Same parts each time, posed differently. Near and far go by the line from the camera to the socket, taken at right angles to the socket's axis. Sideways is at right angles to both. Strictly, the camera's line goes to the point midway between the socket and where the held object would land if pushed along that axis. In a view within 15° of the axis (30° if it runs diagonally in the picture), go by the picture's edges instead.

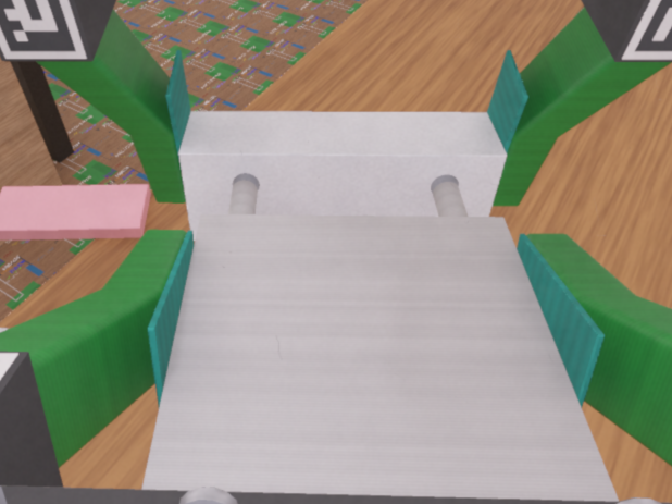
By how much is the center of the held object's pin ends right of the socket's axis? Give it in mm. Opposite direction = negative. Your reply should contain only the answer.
-0.1

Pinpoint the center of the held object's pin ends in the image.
(344, 190)

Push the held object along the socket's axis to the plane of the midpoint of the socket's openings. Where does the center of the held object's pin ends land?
(344, 185)

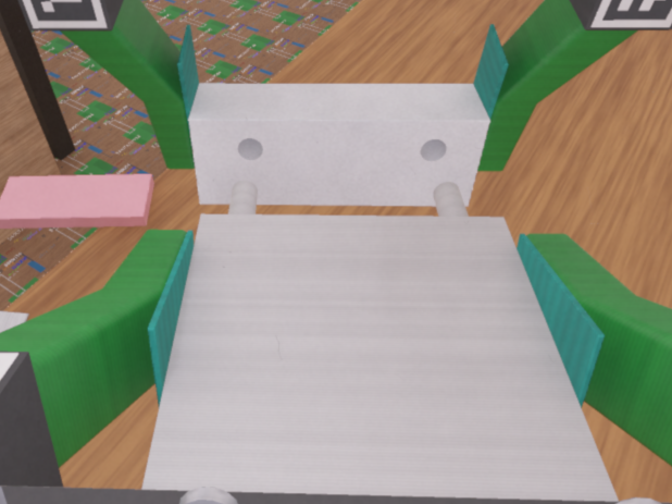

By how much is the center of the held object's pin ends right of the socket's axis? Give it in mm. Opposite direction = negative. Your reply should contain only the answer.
0.0

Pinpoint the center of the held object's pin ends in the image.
(344, 190)

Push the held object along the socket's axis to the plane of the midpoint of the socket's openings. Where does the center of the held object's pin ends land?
(341, 149)

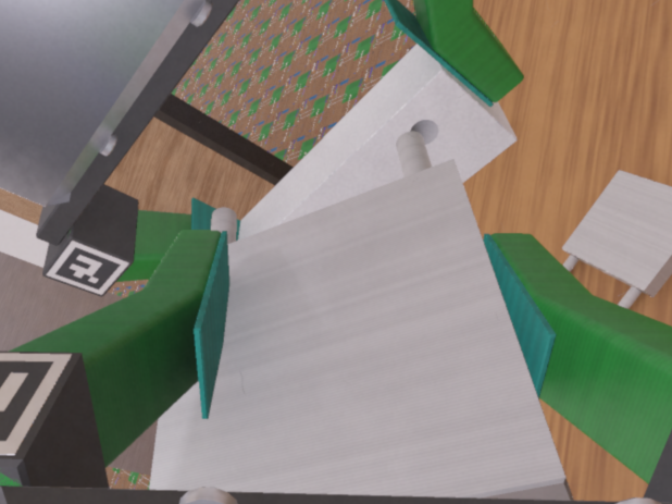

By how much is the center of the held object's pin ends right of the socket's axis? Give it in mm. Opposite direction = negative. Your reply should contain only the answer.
-9.0

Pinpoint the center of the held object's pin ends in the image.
(311, 179)

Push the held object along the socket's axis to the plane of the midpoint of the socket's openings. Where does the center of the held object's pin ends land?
(311, 163)

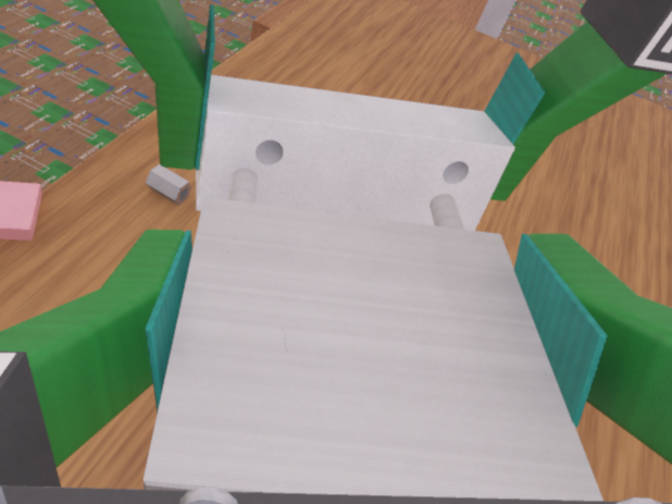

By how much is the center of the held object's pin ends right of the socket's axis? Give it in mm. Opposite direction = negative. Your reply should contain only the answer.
-6.5

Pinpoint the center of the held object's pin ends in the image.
(344, 190)

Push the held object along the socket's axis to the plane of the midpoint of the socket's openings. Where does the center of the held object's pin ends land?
(340, 178)

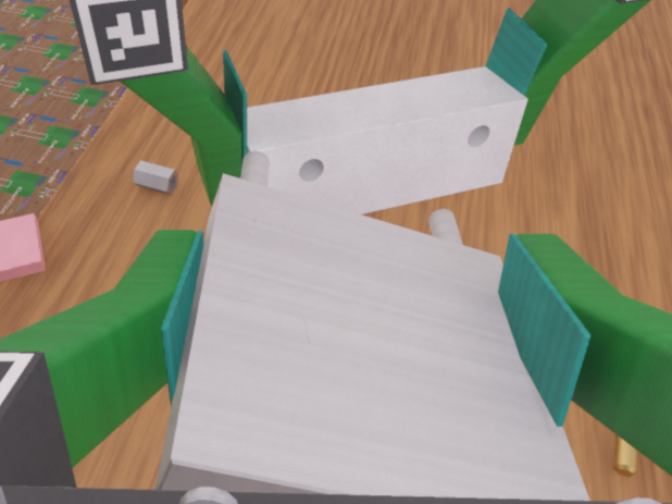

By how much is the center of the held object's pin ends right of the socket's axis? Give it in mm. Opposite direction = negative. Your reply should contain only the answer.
-13.2

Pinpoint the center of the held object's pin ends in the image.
(351, 190)

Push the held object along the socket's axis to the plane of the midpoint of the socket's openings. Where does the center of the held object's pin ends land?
(334, 165)

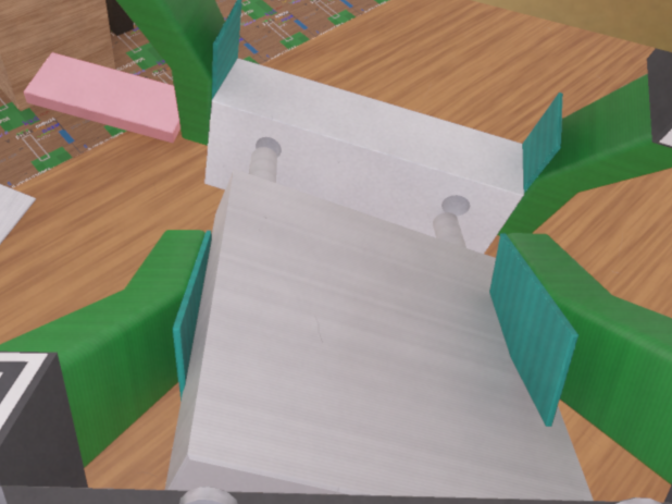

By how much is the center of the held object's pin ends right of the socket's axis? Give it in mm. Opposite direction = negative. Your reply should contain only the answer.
0.0

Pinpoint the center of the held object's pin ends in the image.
(357, 190)

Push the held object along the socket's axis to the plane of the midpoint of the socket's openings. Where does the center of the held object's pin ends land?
(361, 176)

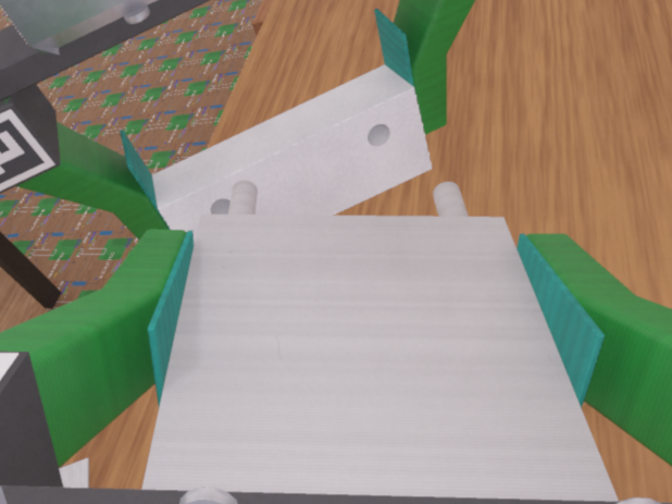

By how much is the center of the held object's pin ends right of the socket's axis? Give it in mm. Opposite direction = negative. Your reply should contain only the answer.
6.4

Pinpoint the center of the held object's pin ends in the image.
(344, 190)

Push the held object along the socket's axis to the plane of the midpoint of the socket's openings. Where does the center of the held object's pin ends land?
(315, 148)

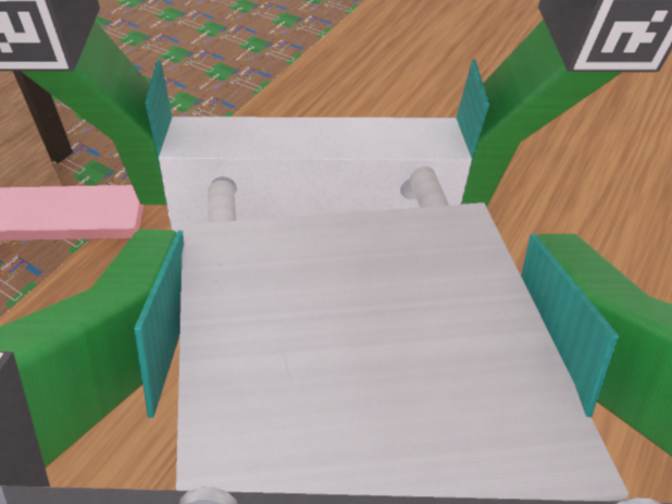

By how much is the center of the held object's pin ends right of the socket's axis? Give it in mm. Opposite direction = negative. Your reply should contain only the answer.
0.9

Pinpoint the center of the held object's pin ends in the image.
(322, 181)

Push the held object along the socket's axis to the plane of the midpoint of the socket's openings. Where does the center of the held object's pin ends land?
(321, 166)
